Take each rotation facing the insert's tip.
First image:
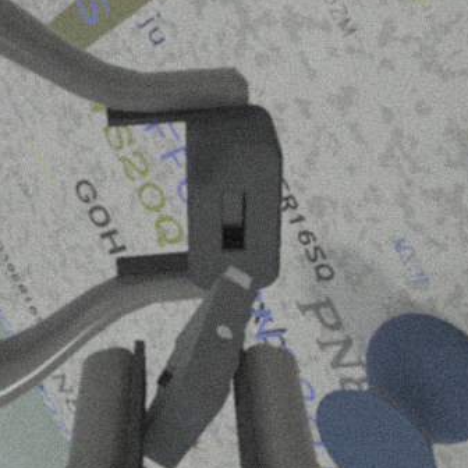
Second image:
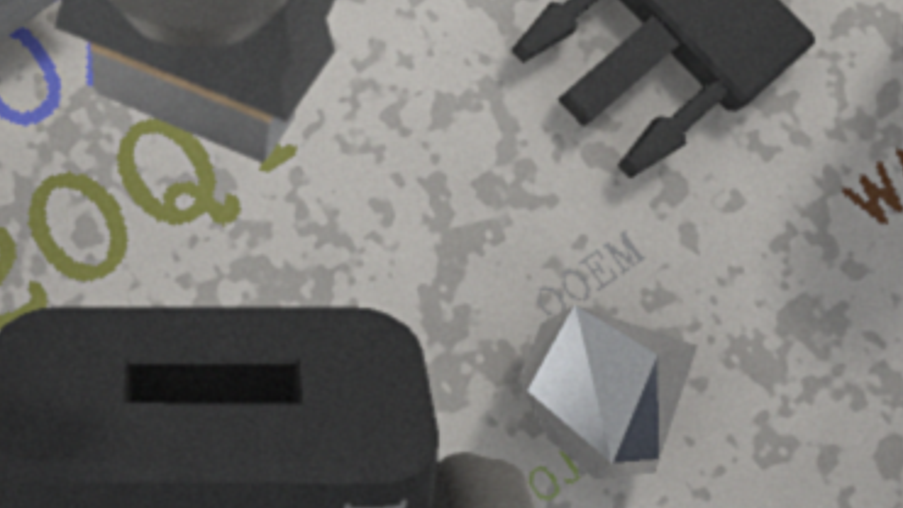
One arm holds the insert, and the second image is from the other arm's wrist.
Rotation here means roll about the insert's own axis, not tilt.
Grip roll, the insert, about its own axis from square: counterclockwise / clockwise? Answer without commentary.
counterclockwise
